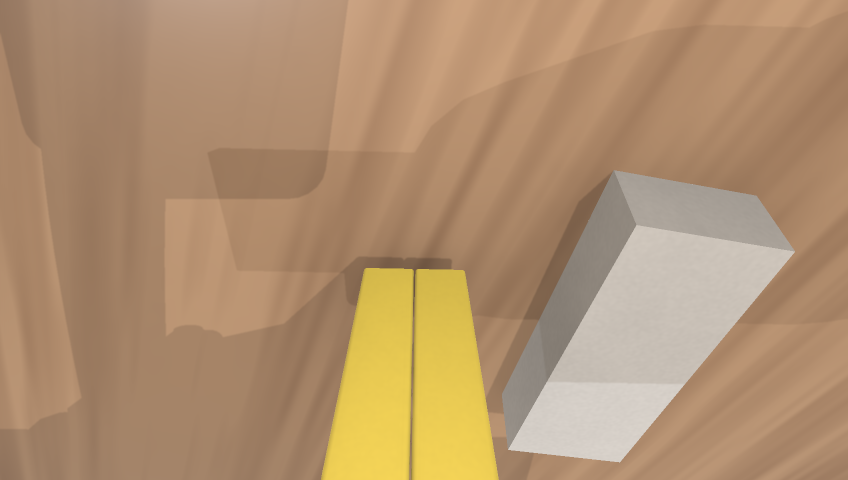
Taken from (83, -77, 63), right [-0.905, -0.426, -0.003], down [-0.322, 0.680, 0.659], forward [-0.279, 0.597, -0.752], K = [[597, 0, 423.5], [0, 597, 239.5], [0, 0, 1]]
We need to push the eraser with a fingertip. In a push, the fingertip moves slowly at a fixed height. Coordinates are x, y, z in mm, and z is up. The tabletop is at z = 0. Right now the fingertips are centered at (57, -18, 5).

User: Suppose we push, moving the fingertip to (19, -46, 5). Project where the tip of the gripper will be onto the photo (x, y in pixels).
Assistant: (755, 262)

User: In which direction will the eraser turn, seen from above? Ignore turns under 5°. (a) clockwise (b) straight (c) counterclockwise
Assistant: a

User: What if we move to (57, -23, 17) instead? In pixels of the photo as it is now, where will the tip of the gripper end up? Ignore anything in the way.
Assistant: (429, 358)
